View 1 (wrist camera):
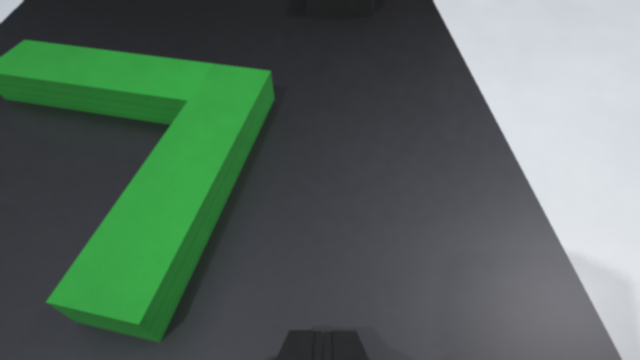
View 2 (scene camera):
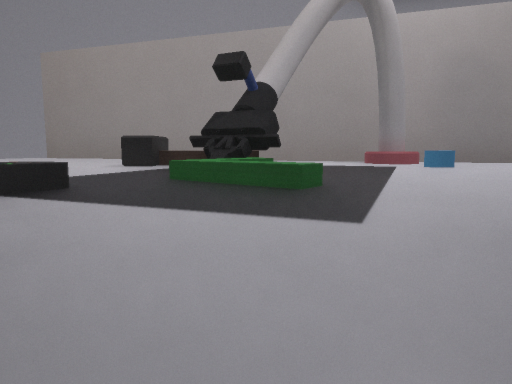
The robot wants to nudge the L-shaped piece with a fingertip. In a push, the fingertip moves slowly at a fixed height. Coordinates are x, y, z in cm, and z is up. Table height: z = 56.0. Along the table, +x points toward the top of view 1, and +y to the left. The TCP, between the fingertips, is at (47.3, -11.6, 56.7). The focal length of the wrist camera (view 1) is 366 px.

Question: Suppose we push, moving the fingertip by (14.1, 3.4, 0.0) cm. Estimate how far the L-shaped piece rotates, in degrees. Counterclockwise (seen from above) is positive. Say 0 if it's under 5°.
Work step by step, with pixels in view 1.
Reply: The push goes from (322, 355) to (255, 58).
In view 1, it goes mostly up.
The center of mass is at (147, 124).
The push's line passes right of the center of mass.
Pushing up, right of the center of mass, turns it counterclockwise.
Answer: 9
